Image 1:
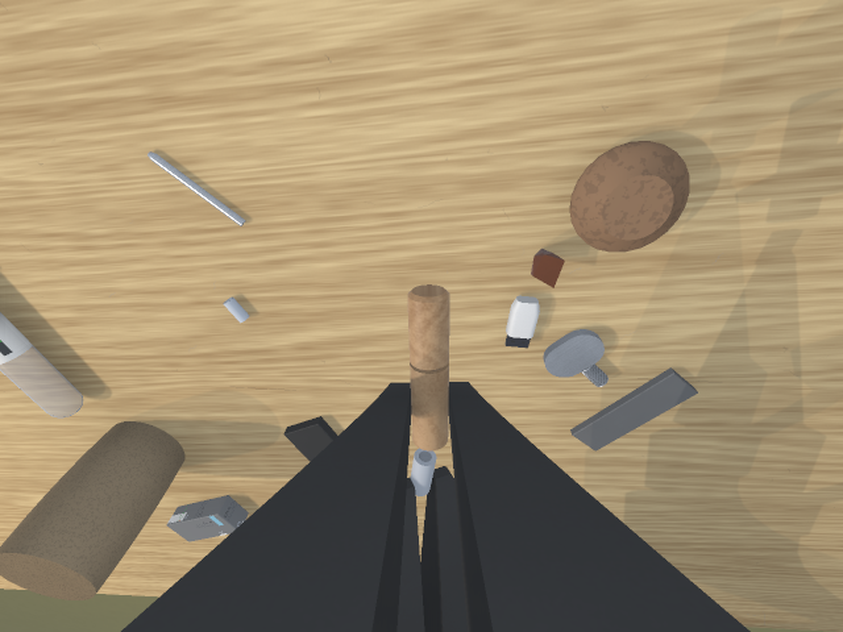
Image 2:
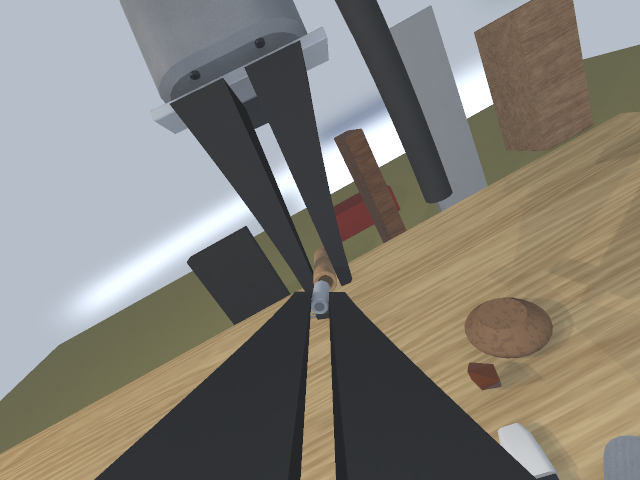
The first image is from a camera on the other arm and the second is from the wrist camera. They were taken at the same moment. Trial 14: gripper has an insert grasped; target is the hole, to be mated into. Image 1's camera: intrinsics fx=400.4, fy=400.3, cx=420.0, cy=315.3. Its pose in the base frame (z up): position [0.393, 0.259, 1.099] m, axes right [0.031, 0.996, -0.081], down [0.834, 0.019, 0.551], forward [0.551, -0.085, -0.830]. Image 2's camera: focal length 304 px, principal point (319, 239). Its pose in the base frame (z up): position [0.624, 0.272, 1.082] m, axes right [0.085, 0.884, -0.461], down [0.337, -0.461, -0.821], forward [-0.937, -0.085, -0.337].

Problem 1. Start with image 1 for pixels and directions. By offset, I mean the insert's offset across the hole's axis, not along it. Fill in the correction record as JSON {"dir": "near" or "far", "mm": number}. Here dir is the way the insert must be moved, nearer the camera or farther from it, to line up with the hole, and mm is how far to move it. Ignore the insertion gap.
{"dir": "far", "mm": 0.8}
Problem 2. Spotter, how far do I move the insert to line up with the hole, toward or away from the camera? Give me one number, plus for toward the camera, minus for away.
-0.8 mm
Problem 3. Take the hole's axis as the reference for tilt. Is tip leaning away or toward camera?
toward
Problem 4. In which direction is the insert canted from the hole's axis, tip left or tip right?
Right
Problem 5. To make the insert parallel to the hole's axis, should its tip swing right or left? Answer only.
Left
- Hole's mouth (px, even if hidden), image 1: (430, 438)
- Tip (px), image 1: (425, 456)
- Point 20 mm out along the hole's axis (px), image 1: (430, 485)
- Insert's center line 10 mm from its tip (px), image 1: (421, 476)
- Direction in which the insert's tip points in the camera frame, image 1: [0.12, -0.85, -0.51]
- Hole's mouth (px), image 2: (325, 282)
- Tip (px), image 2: (321, 287)
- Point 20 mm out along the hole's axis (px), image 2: (327, 299)
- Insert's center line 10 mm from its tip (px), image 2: (320, 299)
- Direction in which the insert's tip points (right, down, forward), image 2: [0.07, -0.36, 0.93]
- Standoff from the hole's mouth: 6.5 mm
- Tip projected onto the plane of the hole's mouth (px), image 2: (321, 282)
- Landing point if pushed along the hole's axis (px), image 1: (425, 440)
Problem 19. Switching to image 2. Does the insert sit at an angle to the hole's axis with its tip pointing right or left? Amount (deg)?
5.7° right
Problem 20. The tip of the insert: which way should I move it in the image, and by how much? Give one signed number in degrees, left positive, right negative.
5.7°
